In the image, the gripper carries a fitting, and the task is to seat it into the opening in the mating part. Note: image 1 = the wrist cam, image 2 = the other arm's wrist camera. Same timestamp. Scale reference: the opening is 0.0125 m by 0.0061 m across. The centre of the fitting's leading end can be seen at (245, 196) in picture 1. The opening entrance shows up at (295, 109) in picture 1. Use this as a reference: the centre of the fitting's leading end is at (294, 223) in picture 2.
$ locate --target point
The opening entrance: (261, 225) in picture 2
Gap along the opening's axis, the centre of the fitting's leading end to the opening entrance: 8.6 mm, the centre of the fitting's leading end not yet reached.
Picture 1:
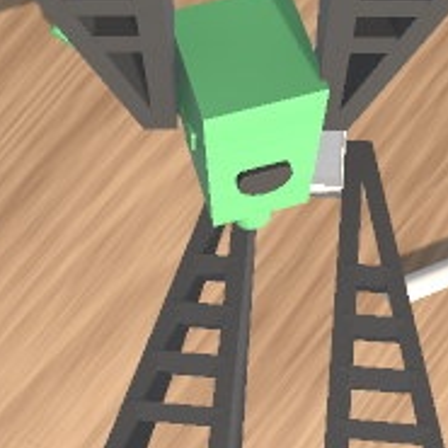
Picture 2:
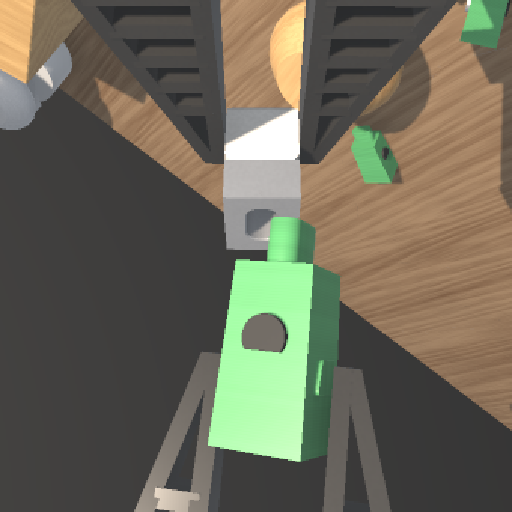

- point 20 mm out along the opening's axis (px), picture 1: (283, 79)
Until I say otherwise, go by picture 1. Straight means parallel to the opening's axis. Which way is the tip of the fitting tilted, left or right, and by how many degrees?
Left, 7 degrees
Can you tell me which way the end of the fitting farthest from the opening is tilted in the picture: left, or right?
Right
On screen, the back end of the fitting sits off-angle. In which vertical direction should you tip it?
Down
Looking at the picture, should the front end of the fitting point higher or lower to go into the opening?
higher
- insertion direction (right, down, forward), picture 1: [0.14, 0.21, 0.97]
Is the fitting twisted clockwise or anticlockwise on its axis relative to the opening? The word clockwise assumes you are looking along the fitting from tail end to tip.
anticlockwise
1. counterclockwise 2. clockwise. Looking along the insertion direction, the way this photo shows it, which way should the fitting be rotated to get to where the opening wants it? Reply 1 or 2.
2
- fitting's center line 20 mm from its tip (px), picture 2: (283, 335)
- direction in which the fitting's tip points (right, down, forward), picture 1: [0.01, 0.53, 0.85]
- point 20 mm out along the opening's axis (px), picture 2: (261, 316)
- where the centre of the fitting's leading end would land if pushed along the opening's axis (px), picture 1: (252, 204)
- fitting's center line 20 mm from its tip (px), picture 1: (245, 128)
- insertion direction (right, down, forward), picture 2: [0.01, -0.82, 0.57]
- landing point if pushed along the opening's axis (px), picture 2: (293, 183)
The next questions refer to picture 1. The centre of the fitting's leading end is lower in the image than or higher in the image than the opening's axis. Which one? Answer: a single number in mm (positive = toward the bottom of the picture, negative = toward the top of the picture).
15.4
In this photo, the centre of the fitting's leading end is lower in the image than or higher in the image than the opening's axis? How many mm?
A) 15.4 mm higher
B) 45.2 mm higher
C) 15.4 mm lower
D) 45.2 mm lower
C
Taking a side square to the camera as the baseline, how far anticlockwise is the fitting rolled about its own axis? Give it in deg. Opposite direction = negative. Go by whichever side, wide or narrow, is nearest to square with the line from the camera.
17
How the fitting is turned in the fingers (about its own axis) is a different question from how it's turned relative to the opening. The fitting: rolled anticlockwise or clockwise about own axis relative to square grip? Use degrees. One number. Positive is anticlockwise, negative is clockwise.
17
